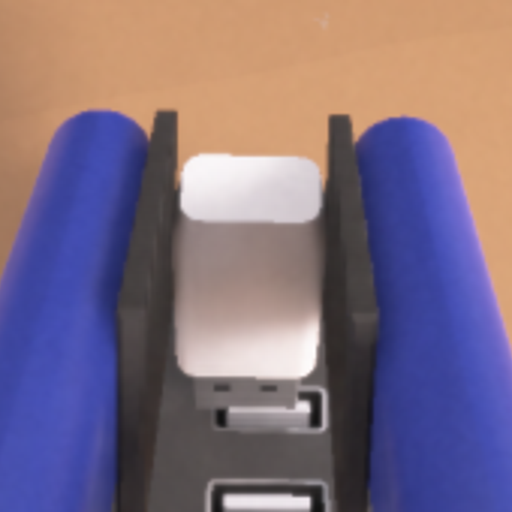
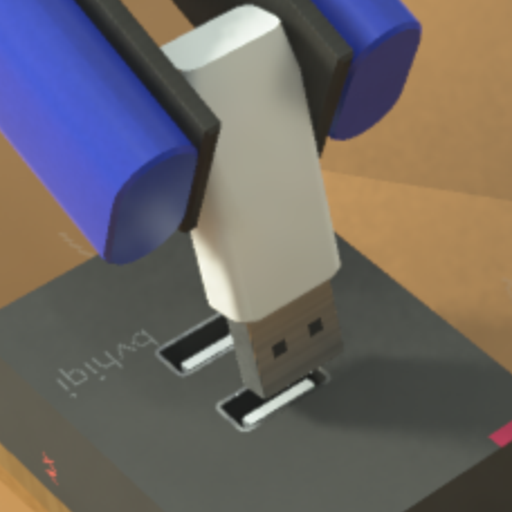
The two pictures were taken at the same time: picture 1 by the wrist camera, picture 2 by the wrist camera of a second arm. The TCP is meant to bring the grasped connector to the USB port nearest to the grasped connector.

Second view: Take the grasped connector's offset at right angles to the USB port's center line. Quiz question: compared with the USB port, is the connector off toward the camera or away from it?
Away from it

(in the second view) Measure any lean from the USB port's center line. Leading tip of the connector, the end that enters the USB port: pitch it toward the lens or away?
Away

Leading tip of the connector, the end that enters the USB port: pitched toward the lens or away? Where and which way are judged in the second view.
Toward the lens

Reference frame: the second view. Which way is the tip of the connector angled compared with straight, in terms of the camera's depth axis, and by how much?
Toward the camera, 9°

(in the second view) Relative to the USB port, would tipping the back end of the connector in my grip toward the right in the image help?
Yes

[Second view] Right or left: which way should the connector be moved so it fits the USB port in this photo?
left

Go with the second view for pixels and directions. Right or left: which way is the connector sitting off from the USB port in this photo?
right

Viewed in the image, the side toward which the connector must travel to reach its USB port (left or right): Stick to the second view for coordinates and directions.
Left
